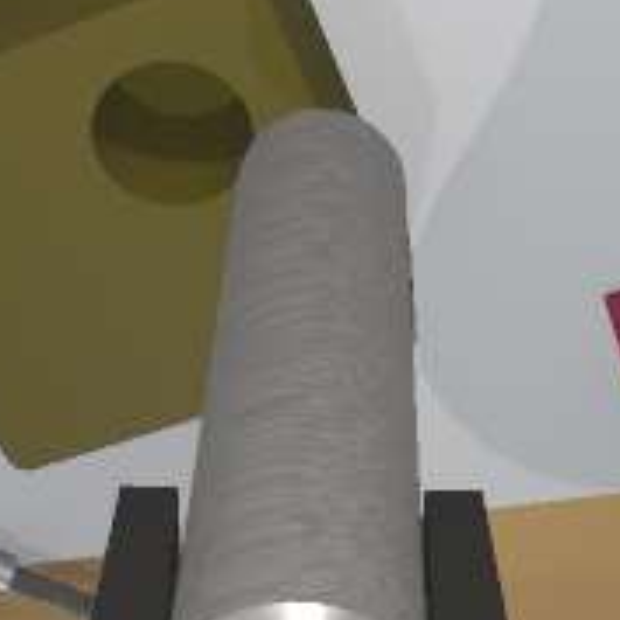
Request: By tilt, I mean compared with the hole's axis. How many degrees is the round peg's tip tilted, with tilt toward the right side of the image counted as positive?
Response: 2°
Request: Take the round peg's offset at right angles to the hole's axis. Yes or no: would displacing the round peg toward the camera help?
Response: No
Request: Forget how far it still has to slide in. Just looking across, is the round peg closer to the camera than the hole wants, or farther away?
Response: closer
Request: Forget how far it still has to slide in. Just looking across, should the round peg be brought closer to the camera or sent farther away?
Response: farther away
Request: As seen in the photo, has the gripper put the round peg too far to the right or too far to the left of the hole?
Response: It has put it too far to the right.
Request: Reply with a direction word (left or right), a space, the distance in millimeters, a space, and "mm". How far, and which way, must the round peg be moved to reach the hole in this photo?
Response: left 20.5 mm
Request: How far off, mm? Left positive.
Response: -20.5 mm
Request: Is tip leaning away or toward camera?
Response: away
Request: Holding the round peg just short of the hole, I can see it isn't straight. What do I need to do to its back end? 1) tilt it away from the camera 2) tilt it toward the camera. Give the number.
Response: 1
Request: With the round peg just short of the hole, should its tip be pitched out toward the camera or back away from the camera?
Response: Out toward the camera
